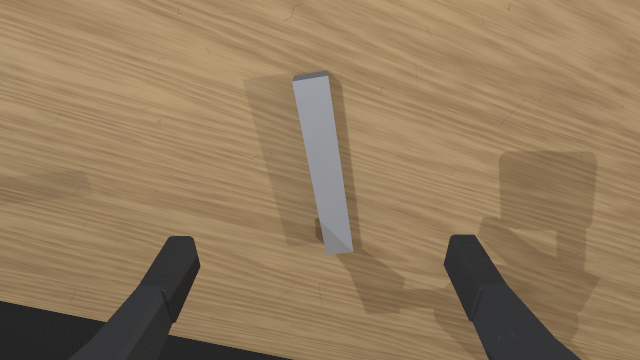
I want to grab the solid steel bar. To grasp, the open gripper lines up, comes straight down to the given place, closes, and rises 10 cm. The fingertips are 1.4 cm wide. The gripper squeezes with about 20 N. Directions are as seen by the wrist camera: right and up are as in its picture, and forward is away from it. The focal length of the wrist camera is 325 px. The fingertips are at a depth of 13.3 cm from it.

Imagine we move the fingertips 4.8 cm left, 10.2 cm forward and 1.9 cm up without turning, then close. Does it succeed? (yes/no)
no

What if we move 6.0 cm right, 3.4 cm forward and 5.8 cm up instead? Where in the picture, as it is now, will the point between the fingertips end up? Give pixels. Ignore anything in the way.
[437, 124]

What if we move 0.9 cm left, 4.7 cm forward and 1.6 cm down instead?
[305, 261]

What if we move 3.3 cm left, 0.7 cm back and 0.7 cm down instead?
[237, 272]

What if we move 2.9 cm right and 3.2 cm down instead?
[393, 329]

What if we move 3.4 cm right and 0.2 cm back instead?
[407, 252]

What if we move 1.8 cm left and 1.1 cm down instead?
[278, 277]

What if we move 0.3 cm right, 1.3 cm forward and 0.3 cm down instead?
[328, 251]

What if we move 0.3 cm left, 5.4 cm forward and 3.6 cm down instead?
[315, 292]
